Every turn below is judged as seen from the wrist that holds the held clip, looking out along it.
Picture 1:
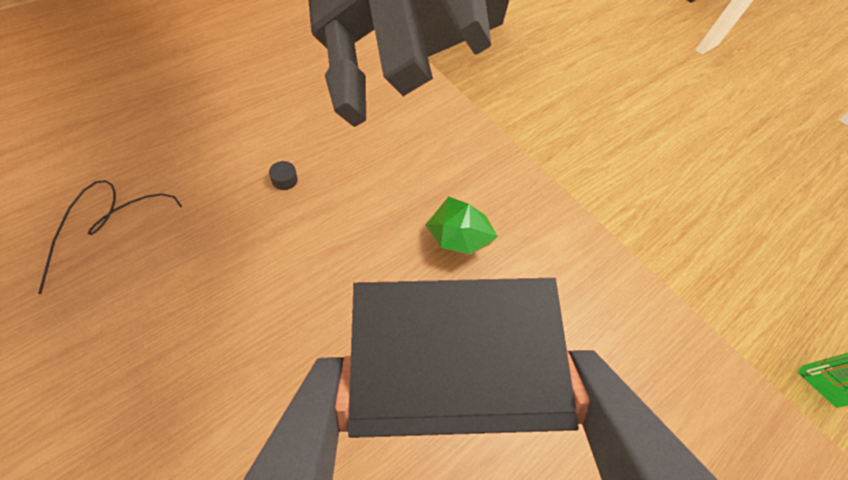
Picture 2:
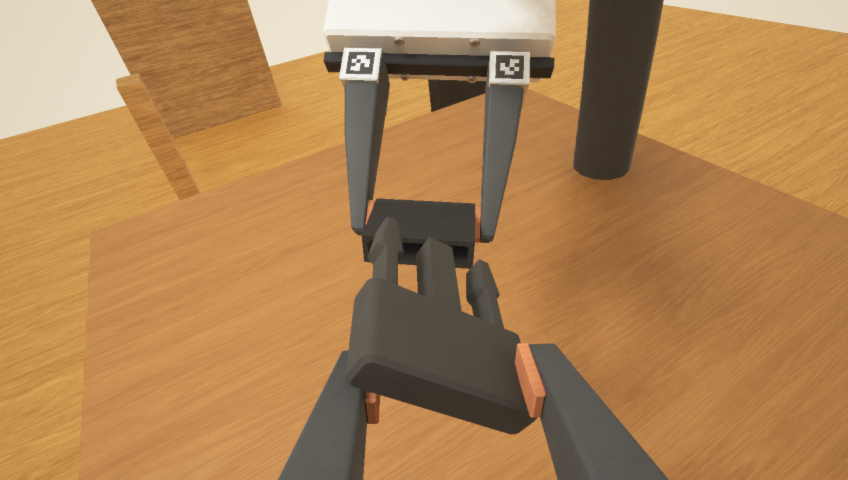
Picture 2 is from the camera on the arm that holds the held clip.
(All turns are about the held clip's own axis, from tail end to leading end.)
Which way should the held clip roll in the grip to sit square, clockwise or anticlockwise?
anticlockwise
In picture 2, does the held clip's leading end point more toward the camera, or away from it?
away
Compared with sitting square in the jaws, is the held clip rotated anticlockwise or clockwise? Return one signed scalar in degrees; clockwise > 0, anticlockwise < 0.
31
